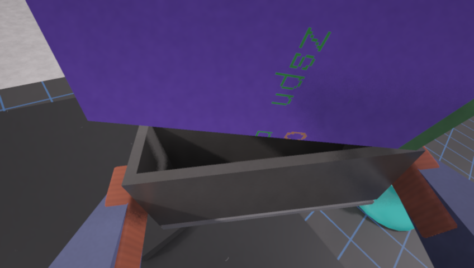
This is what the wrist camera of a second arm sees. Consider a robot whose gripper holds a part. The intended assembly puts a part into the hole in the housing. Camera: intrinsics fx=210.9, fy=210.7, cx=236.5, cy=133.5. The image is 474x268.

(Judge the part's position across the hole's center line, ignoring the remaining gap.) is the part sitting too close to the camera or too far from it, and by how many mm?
too close to the camera, 4.1 mm
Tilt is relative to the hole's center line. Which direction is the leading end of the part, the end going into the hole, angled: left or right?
left
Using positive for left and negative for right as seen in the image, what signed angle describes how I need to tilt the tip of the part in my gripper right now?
-16°
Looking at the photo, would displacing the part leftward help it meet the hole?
Yes
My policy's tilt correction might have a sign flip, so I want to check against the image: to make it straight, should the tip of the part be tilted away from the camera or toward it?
The tip should be tilted toward the camera.
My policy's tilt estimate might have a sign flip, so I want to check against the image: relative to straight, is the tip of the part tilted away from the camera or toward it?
The tip is tilted away from the camera.
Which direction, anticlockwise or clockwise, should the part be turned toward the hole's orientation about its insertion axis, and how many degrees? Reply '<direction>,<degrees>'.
anticlockwise,2
